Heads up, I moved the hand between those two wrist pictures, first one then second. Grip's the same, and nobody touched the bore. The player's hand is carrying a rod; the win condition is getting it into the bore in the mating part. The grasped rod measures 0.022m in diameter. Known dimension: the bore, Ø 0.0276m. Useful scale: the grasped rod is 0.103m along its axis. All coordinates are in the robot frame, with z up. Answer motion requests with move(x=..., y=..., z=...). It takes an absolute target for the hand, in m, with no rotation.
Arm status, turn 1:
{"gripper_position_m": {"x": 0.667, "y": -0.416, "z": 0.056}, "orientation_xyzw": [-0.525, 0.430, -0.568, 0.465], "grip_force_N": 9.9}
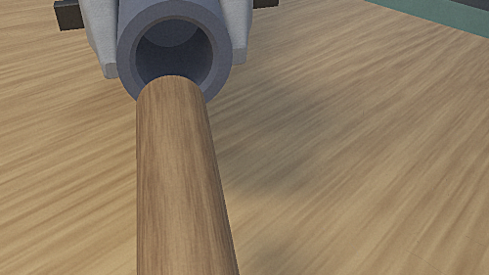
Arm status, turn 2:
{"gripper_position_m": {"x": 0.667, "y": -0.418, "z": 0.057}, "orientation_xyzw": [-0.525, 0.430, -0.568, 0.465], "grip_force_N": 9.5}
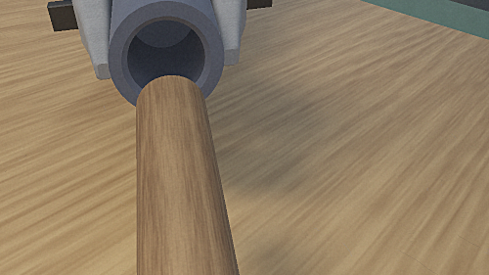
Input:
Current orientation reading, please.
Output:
[-0.525, 0.430, -0.568, 0.465]
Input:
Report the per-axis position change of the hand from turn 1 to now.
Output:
{"x": 0.000, "y": -0.002, "z": 0.001}
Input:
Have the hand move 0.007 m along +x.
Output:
move(x=0.674, y=-0.418, z=0.057)
